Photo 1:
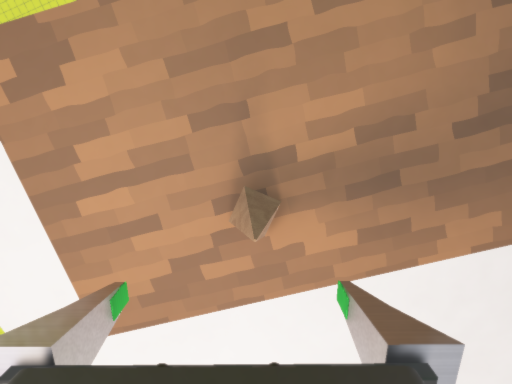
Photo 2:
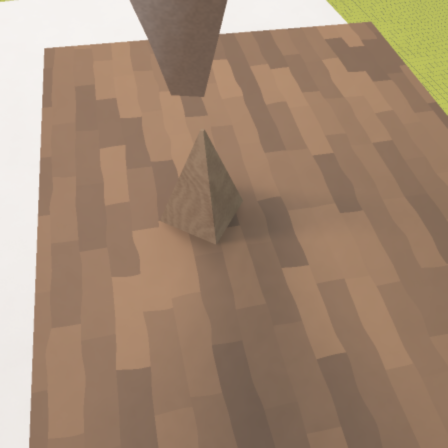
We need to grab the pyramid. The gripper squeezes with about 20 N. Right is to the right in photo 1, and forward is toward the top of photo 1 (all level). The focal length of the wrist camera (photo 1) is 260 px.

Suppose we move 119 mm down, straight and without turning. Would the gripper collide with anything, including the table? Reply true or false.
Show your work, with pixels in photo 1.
Path of the gripper's tip: (232, 290) to (242, 213)
Height above the table: 117 mm to -2 mm
After 101 mm, the body of the gripper hits the pyramid at (253, 241).
Answer: true

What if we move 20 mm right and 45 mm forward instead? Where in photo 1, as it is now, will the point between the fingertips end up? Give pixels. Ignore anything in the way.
(272, 204)

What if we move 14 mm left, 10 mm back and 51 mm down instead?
(219, 258)

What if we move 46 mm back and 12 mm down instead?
(236, 345)

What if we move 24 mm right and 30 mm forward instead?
(280, 235)

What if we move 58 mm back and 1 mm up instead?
(234, 381)

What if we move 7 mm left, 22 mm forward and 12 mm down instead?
(219, 239)
